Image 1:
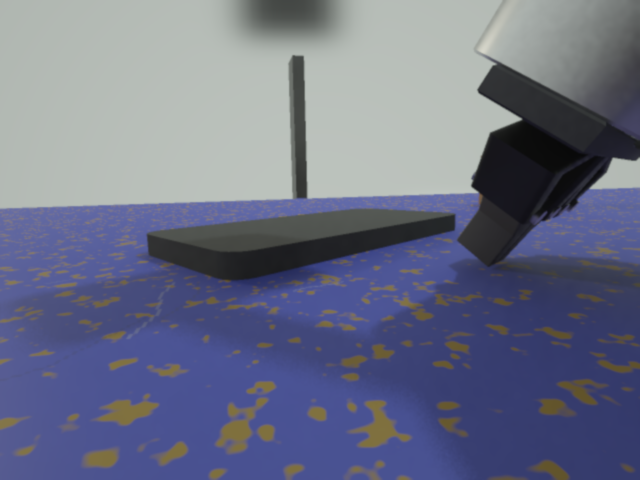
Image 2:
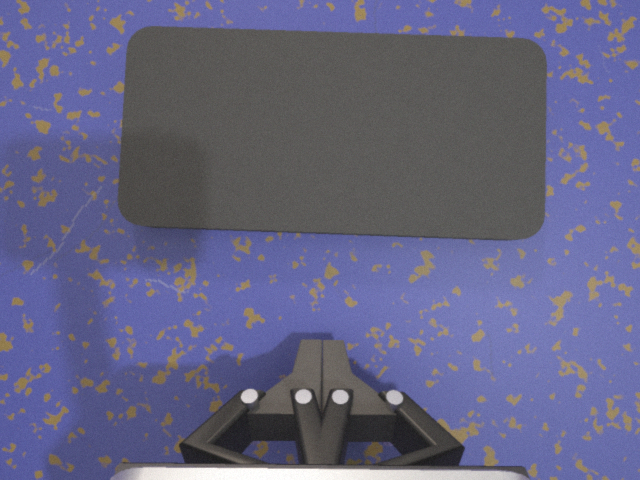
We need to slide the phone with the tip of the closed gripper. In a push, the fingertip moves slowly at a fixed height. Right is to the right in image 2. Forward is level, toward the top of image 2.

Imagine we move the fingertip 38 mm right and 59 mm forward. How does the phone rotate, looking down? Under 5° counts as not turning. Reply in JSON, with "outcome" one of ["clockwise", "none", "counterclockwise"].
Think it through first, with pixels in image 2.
The push goes from (322, 353) to (429, 181).
In image 2, it goes mostly up.
The center of mass is at (332, 135).
The push's line passes right of the center of mass.
Pushing up, right of the center of mass, turns it counterclockwise.
Answer: {"outcome": "counterclockwise"}

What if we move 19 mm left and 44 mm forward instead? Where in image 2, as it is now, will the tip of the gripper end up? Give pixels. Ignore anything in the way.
(268, 224)
